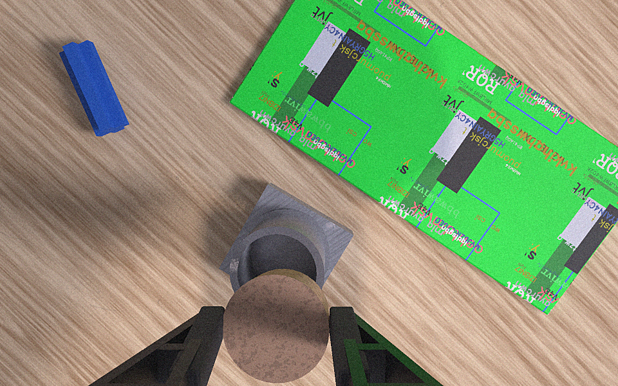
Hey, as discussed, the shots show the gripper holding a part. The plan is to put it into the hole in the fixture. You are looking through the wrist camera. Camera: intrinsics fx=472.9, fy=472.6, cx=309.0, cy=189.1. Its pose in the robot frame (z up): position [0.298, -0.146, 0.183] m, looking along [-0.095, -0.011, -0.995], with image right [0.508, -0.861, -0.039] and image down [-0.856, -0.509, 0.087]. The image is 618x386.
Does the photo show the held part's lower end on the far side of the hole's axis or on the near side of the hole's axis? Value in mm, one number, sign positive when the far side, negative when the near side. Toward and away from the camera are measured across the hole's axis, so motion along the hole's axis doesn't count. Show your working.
Leading end at (290, 303), hole at (276, 273)
Gap along the axis ≈ 12.1 mm
Pushed straight in, it lands at (293, 291)
Its miss has a component of 12.0 px to the far side
Scale that way ≈ 2.85 px/mm
Offset = 12.0 / 2.85 = 4.2 mm
=> +4.2
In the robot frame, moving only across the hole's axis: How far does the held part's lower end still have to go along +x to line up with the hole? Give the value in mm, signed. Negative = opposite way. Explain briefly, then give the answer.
Move right ≈ -7.3 mm, along [0.22, -0.97, 0.00]
Move to the far side ≈ -4.2 mm, along [-0.97, -0.22, 0.00]
x: -7.3 × 0.22 + -4.2 × -0.97 = 2.5 mm
=> +2.5
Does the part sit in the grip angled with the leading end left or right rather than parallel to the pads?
Right
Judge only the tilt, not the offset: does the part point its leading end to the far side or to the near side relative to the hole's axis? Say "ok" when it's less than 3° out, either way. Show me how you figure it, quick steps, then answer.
Leading end at (290, 303)
20 mm back along its center line: (280, 320)
If it were straight, that would be at (284, 326)
The difference has a component of 4.7 px to the near side
At about 3.51 px/mm, that's 4.7 / 3.51 = 1.3 mm
Its tail end leans asin(1.3 / 20) = 4° that way, so its leading end points to the far side
=> Far side
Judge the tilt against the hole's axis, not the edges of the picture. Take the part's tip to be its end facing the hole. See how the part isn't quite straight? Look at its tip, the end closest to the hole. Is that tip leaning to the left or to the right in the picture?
Right
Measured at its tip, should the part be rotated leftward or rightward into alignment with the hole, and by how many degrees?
Leftward, 5°
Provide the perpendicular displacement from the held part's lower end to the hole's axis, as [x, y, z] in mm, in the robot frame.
[2.5, 8.1, 0.0]
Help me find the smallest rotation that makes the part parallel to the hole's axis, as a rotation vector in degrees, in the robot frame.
[6, -3, 0]
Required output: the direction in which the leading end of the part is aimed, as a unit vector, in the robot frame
[-0.05, -0.10, -0.99]
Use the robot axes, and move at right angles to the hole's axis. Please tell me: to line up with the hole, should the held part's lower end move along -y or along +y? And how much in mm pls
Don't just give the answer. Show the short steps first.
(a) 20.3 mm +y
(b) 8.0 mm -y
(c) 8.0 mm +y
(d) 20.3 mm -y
Move right ≈ -7.3 mm, along [0.22, -0.97, 0.00]
Move to the far side ≈ -4.2 mm, along [-0.97, -0.22, 0.00]
y: -7.3 × -0.97 + -4.2 × -0.22 = 8.0 mm
=> c
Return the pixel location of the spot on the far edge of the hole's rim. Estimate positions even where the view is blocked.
(265, 310)
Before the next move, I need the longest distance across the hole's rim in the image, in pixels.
80
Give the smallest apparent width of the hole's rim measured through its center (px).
77
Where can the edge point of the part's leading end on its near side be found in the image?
(300, 272)
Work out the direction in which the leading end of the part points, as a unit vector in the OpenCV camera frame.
[0.10, 0.00, 0.99]
